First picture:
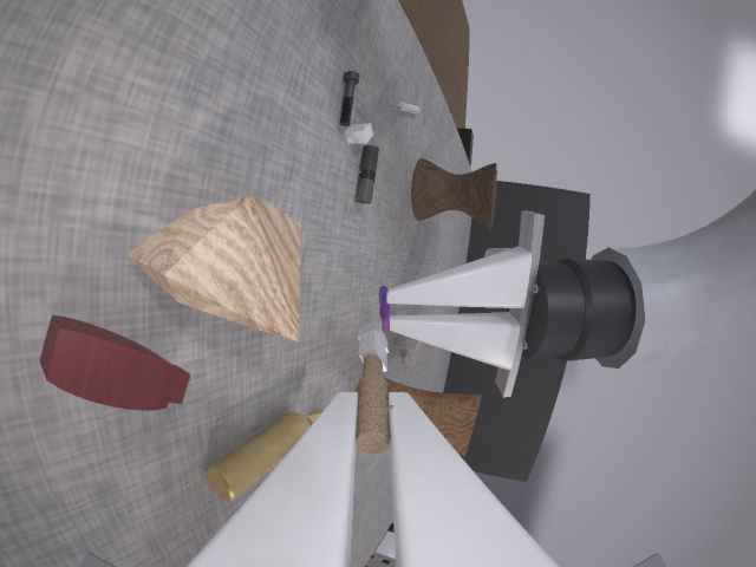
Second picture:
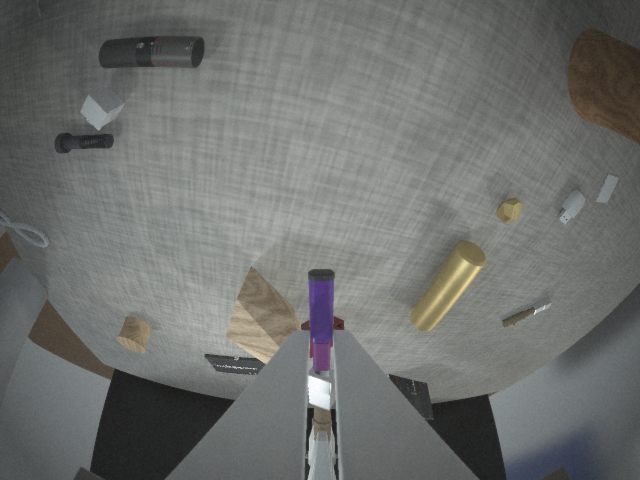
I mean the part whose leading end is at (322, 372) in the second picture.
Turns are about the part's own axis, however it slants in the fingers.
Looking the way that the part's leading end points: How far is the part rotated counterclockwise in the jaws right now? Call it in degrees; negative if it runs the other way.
27
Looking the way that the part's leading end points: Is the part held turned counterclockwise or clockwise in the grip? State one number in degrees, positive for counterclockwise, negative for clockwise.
27
